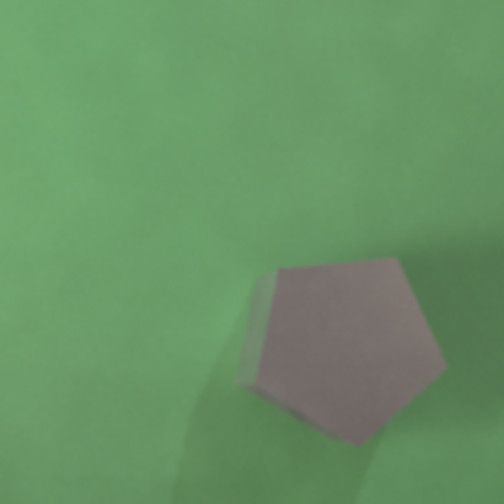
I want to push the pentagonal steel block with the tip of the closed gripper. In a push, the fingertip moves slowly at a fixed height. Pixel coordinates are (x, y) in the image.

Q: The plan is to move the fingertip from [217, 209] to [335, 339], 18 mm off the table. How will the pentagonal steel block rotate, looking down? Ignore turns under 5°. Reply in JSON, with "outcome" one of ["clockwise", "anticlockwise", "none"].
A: {"outcome": "none"}
